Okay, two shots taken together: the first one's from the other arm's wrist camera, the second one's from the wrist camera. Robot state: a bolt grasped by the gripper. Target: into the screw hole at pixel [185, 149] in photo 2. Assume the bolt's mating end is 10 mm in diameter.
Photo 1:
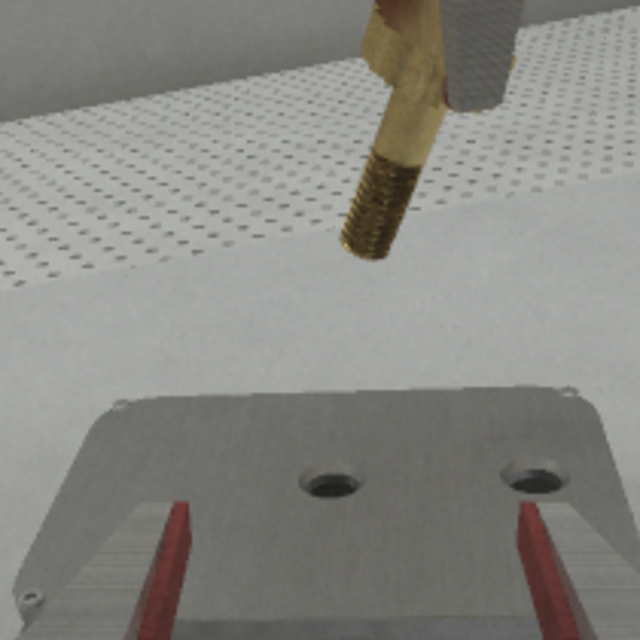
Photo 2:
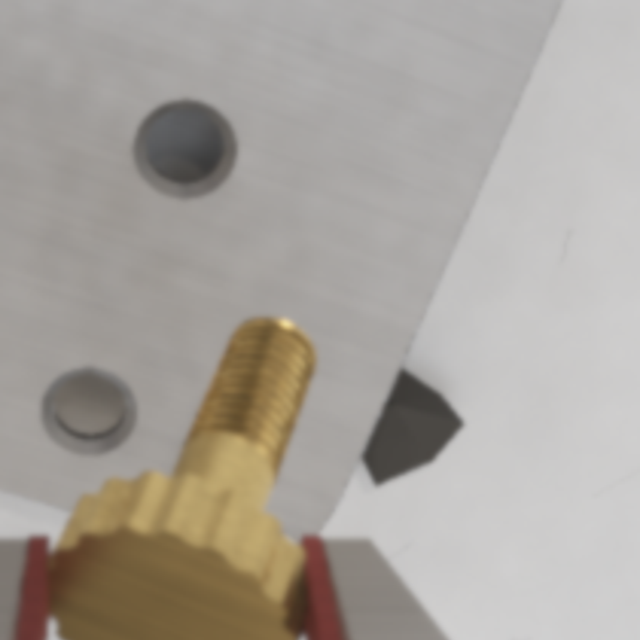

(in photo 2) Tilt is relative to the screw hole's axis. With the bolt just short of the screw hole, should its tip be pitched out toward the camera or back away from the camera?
Back away from the camera

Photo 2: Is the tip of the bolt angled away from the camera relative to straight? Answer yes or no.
no

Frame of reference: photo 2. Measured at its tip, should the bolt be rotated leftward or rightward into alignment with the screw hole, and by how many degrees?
Leftward, 20°

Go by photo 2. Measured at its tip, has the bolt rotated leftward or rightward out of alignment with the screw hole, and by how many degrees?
Rightward, 20°

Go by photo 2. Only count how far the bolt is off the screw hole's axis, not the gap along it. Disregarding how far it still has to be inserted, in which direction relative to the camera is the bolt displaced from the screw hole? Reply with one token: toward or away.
away
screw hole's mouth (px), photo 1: (332, 479)
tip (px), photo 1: (363, 246)
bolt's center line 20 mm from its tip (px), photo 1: (401, 147)
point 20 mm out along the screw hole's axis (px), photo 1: (325, 389)
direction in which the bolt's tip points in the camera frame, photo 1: [-0.31, 0.64, 0.71]
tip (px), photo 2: (274, 350)
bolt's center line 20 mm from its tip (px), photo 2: (224, 474)
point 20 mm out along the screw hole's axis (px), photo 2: (189, 191)
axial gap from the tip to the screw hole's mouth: 42.9 mm
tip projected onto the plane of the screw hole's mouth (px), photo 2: (249, 230)
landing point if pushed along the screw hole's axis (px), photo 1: (372, 449)

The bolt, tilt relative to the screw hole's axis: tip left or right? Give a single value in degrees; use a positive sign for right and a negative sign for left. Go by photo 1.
-21

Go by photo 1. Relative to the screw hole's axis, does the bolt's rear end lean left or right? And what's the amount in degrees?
21 degrees right

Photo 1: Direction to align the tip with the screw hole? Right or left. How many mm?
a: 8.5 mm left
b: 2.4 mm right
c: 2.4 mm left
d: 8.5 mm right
a
